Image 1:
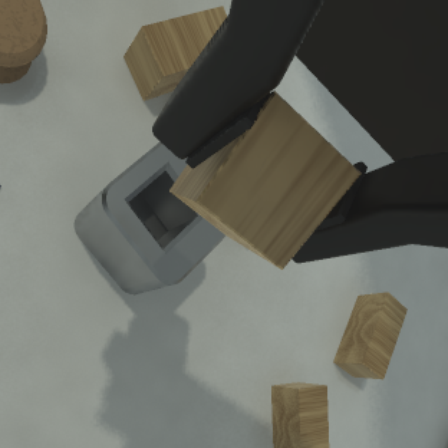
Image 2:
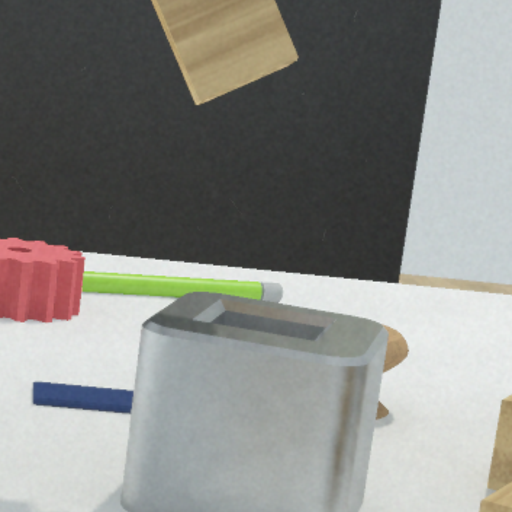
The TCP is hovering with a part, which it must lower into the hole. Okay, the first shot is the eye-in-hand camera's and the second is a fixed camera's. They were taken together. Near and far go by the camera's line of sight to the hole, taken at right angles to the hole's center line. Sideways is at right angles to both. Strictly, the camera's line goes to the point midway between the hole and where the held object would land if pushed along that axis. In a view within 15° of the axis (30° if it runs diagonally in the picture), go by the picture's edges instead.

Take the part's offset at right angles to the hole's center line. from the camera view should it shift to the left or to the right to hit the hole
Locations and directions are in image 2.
to the right
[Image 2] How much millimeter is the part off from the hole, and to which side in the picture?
11.2 mm to the left
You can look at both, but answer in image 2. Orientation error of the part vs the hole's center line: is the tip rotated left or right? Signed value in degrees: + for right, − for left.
31
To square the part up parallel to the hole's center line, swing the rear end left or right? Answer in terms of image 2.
right
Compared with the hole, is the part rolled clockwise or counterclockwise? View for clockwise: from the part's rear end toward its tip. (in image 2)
counterclockwise
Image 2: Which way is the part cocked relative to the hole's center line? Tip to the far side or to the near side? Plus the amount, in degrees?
near side, 4 deg
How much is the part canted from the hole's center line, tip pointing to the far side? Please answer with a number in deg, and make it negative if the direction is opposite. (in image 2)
-4
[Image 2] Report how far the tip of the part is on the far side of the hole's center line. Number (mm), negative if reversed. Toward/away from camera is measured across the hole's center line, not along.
2.0
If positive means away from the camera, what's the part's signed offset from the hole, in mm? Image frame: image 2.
+2.0 mm
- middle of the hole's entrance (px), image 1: (167, 207)
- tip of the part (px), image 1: (220, 182)
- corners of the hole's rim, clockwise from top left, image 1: (130, 200), (168, 168), (200, 214), (166, 247)
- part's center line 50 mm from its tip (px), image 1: (275, 187)
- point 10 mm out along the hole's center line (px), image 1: (178, 200)
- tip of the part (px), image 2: (246, 83)
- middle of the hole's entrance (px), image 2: (266, 319)
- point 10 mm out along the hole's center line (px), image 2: (272, 274)
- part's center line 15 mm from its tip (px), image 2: (218, 17)
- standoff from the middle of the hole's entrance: 50.0 mm
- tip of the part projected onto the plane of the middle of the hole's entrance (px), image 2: (216, 310)
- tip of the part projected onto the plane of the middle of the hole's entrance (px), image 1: (149, 224)
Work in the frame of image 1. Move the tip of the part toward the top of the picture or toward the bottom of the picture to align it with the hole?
up
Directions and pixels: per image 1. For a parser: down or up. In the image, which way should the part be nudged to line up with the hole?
up
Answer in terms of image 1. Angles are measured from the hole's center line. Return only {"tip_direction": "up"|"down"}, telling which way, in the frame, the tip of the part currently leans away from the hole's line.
{"tip_direction": "up"}
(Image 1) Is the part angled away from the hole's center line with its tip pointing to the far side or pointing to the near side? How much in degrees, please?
far side, 30 deg
